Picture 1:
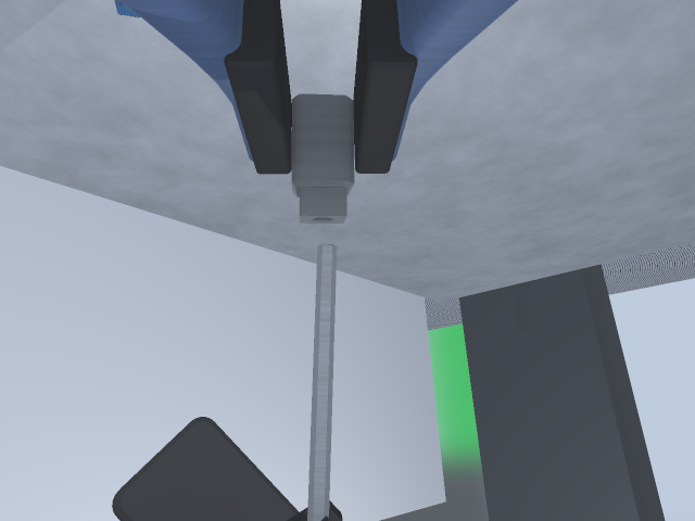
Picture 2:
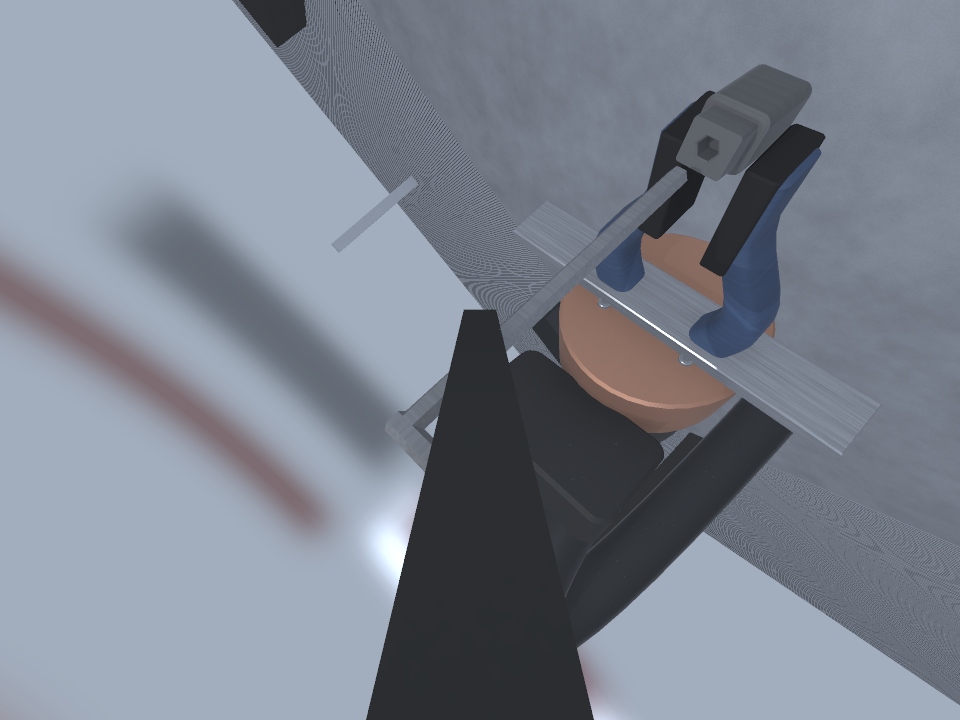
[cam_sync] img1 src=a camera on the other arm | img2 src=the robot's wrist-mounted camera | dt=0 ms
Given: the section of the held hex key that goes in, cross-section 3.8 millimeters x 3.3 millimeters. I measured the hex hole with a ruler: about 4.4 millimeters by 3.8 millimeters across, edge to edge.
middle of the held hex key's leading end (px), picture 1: [327, 245]
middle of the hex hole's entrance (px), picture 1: [322, 219]
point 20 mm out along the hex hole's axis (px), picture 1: [322, 319]
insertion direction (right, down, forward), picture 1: [-0.01, -1.00, 0.09]
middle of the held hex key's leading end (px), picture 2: [678, 175]
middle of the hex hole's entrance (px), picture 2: [706, 149]
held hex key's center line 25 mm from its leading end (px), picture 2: [595, 252]
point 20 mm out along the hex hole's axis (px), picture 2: [642, 197]
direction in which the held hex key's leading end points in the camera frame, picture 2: [0.70, -0.65, 0.31]
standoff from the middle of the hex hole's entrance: 5.6 mm
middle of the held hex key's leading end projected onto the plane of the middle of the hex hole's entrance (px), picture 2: [695, 163]
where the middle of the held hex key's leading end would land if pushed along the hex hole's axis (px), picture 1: [327, 217]
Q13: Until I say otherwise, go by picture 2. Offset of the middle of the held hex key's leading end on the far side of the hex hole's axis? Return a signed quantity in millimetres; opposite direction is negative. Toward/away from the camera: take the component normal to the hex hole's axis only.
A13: +3.1
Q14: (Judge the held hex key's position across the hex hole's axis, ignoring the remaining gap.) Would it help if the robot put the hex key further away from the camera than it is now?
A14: No
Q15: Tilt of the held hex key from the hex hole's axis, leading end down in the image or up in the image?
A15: up
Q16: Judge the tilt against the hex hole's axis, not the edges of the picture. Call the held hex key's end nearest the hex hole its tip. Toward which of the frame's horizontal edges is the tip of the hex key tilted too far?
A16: Toward the top edge
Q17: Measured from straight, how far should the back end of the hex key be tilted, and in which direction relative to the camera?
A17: 3.3°, toward the camera
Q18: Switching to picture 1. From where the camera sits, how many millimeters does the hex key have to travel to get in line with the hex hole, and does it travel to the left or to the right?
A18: 0.9 mm, to the left
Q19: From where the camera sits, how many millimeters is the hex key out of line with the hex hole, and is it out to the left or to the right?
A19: 0.9 mm, to the right
